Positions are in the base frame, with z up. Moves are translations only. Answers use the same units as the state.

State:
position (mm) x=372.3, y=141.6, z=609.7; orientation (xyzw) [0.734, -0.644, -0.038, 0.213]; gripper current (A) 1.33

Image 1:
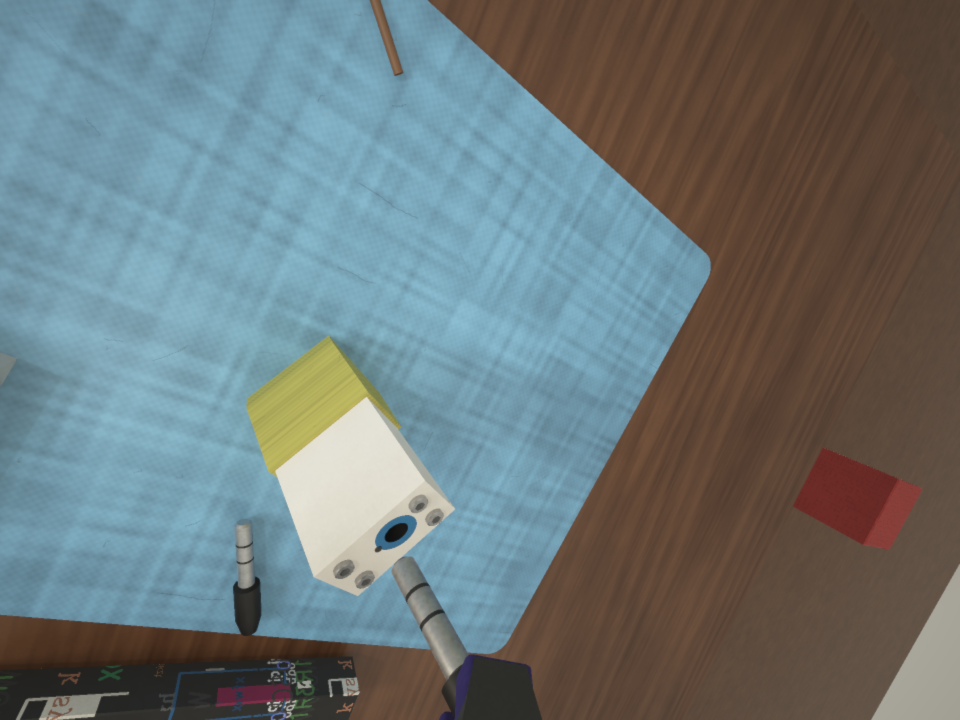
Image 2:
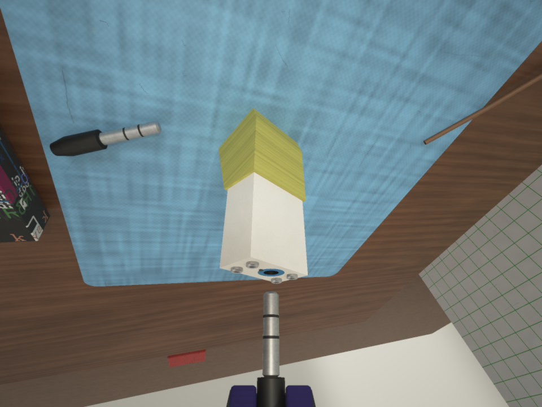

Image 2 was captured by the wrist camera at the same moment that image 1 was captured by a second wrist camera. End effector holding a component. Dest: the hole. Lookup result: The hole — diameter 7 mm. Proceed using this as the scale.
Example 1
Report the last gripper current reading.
1.33 A
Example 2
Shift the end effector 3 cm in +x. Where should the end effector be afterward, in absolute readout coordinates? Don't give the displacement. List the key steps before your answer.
Now at x=372.3, y=141.6, z=609.7
Move by x=30.0, y=0.0, z=0.0
x: 372.3 + 30.0 = 402.3
y: 141.6 + 0.0 = 141.6
z: 609.7 + 0.0 = 609.7
Answer: x=402.3, y=141.6, z=609.7
